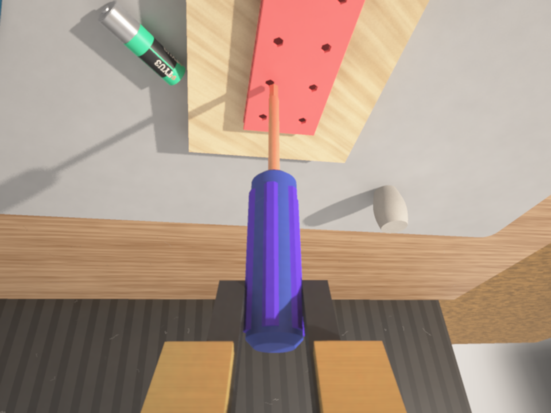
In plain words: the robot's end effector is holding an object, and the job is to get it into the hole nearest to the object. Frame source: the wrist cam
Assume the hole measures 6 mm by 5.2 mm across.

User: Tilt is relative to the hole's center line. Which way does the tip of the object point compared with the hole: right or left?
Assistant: Right
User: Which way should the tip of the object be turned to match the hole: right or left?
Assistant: Left
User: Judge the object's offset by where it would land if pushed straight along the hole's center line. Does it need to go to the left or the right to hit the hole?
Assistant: left
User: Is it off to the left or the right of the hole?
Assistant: right
